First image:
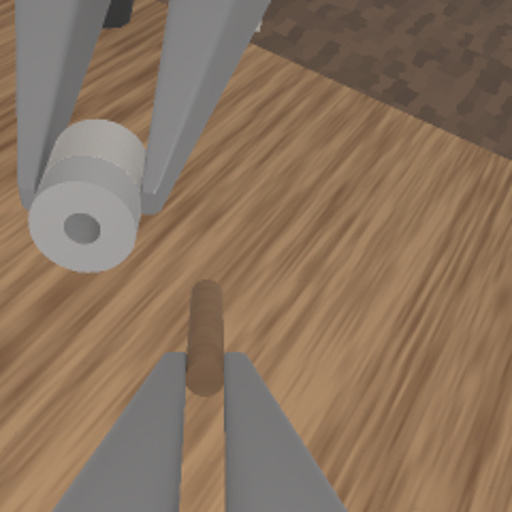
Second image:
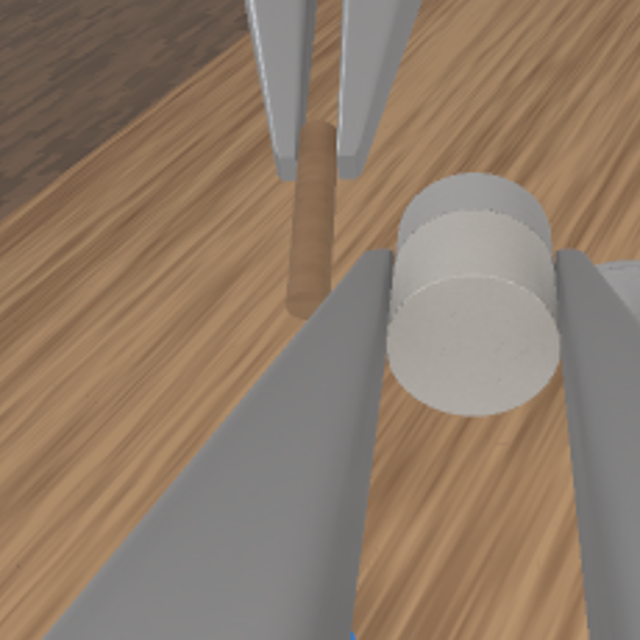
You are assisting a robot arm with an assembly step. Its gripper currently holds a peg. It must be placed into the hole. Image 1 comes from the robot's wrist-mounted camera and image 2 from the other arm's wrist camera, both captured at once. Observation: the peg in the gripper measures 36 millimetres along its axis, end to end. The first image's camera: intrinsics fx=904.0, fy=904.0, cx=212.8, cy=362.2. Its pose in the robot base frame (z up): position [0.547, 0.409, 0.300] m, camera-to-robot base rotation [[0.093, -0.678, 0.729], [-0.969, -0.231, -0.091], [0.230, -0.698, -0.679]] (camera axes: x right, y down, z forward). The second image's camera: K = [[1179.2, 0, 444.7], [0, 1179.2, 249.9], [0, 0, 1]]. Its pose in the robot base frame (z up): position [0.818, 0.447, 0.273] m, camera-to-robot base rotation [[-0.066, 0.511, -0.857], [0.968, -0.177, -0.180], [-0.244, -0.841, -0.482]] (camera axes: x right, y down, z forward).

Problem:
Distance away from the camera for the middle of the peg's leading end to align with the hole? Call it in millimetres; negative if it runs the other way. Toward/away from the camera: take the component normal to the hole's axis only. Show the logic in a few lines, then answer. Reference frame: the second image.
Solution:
The second image: tip at (307, 306), hole at (474, 240)
The first image: tip at (206, 294), hole at (82, 228)
Let g be the gap along the axis, d the offset away from the second image's camera, and s the offset to the right in the second image
s ≈ -21.3 mm
In the second image it looks -9.5 mm out along the axis: 0.52 g - 0.85 d - 0.11 s = -9.5
In the first image it looks 5.0 mm out along the axis: 0.58 g + 0.73 d + 0.37 s = 5.0
Solving: g = 2.6 mm, d = 15.5 mm
=> -15.5
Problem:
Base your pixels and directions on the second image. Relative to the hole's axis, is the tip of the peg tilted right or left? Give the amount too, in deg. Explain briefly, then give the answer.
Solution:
Tip at (307, 306)
30 mm back along its center line: (317, 159)
If it were straight, that would be at (331, 201)
The difference has a component of 16.9 px left
At about 6.3 px/mm, that's 16.9 / 6.3 = 2.7 mm
Its tail end leans asin(2.7 / 30) = 5° that way, so its tip points right
=> Right, 5°
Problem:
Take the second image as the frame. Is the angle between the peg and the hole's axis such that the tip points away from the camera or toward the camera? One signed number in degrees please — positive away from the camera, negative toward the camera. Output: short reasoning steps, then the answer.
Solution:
Tip at (307, 306)
30 mm back along its center line: (317, 159)
If it were straight, that would be at (331, 201)
The difference has a component of 43.5 px toward the camera
At about 5.5 px/mm, that's 43.5 / 5.5 = 7.9 mm
Its tail end leans asin(7.9 / 30) = 15° that way, so its tip points away from the camera
=> +15
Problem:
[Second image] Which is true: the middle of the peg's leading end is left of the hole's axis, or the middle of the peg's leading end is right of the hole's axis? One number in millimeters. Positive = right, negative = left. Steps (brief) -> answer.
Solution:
Tip at (307, 306), hole at (474, 240)
Gap along the axis ≈ 2.6 mm
Pushed straight in, it lands at (305, 316)
Its miss has a component of 158.2 px left
Scale that way ≈ 7.42 px/mm
Offset = 158.2 / 7.42 = 21.3 mm
=> -21.3
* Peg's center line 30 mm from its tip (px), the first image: (205, 363)
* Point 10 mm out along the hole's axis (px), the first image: (73, 260)
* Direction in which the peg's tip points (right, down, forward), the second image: [0.03, 0.74, -0.67]
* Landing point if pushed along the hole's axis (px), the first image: (207, 286)
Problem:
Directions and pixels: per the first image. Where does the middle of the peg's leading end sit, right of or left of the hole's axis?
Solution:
Right
